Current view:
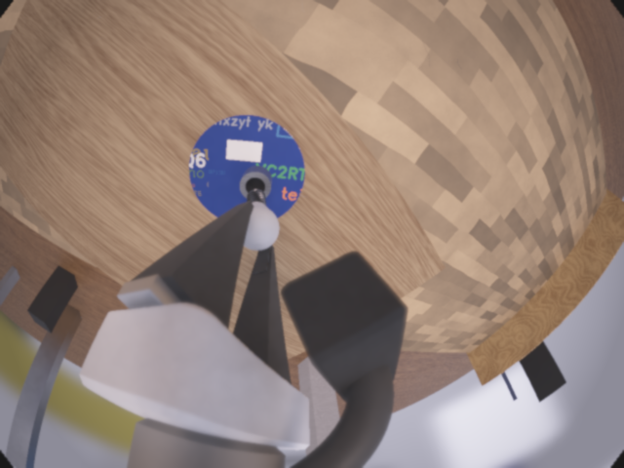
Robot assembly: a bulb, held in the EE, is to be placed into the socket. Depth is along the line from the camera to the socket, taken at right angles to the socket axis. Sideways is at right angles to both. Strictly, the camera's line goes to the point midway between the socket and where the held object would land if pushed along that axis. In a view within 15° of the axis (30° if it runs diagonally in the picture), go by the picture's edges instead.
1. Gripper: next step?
Swing the bulb's back end 10.3° left and 13.8° towards the camera, pivoting on its leading end. Move the bulb 2.4 mm left and 3.0 mm towards the camera. Then guide it straight in.
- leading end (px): (256, 196)
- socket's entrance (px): (255, 186)
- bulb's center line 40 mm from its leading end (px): (257, 239)
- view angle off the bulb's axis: 41.1°
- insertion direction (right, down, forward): [-0.10, -0.57, 0.82]
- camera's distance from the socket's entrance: 18.0 cm
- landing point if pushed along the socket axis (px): (257, 191)
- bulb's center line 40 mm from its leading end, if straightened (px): (248, 225)
